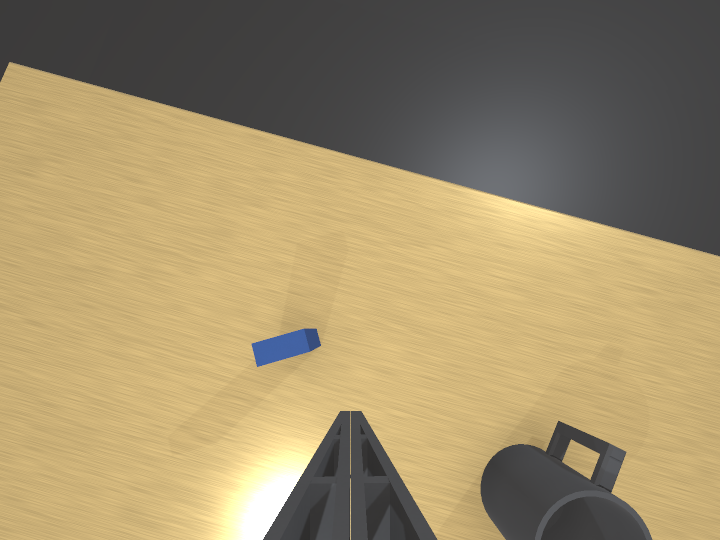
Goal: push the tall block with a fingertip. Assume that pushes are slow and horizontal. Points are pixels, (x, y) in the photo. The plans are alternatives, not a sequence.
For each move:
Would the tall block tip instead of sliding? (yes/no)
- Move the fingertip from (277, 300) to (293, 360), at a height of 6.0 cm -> yes
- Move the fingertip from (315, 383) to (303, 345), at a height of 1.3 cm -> no
